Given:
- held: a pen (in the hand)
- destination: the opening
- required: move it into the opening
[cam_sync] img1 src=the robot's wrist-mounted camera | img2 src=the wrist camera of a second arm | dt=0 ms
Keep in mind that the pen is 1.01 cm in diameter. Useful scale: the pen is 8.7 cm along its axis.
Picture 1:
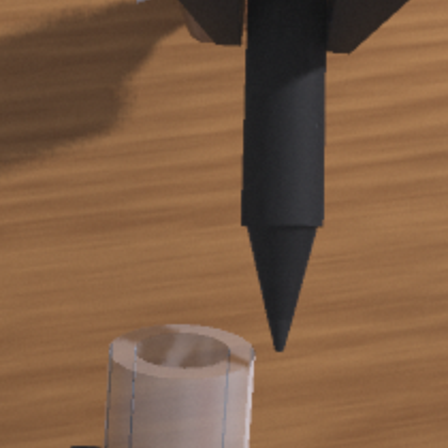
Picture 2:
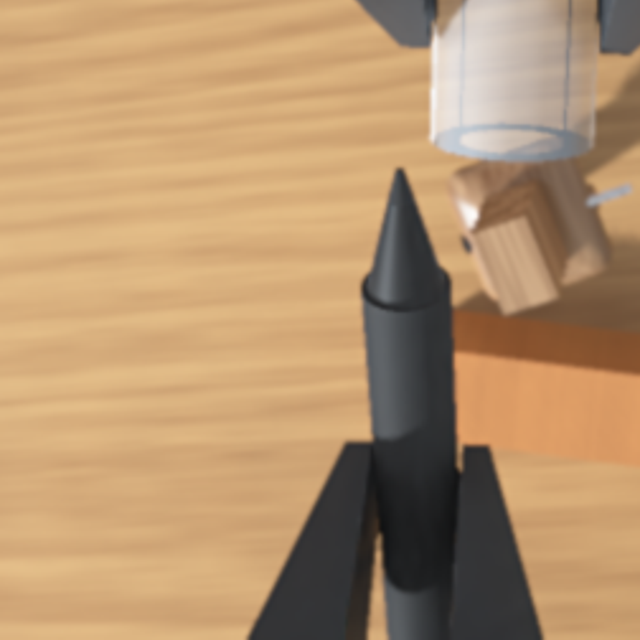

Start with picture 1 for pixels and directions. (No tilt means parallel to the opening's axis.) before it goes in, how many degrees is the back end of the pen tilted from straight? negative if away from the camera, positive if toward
-16°
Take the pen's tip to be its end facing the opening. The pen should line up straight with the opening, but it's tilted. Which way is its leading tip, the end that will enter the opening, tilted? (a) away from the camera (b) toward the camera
b
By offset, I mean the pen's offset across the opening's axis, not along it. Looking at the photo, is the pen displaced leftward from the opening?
No
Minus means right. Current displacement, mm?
-11.6 mm
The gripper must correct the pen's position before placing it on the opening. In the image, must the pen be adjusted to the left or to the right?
To the left
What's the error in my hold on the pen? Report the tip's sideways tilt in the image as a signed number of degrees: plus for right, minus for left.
2°
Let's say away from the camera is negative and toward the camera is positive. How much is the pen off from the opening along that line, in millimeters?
+5.1 mm
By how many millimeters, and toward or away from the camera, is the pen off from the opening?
5.1 mm toward the camera.
